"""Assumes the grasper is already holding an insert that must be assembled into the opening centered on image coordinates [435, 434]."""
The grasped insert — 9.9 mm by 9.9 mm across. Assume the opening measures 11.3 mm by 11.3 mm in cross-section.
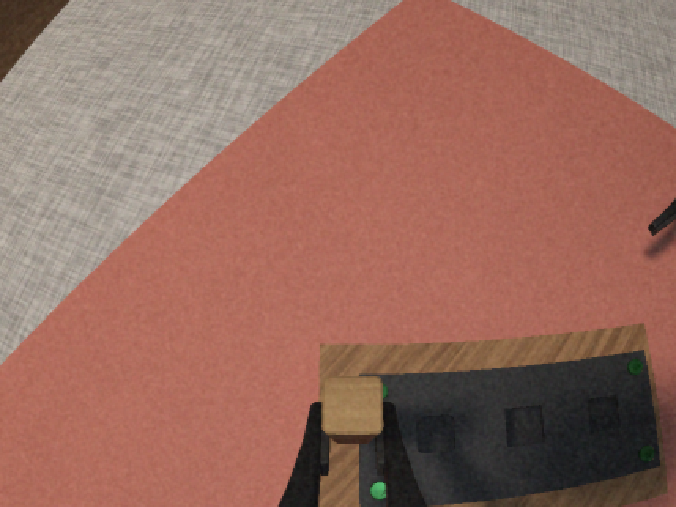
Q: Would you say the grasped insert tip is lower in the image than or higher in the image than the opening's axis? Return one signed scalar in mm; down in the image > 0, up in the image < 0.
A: -2.6
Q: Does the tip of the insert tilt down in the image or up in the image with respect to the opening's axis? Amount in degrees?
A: Down, 1 degree
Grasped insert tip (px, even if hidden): x=352, y=427
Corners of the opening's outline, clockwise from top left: x=415, y=416, x=453, y=414, x=455, y=451, x=416, y=453
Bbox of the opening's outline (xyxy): [415, 414, 455, 453]
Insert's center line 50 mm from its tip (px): x=352, y=411
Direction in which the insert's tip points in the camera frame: [0.00, 0.57, 0.82]
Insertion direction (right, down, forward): [0.00, 0.56, 0.83]
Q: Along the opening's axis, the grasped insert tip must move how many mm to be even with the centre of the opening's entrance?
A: Can't tell exactly from nearly end-on: about 0 to 16 mm. A look from the side would settle it.
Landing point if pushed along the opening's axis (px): x=352, y=428
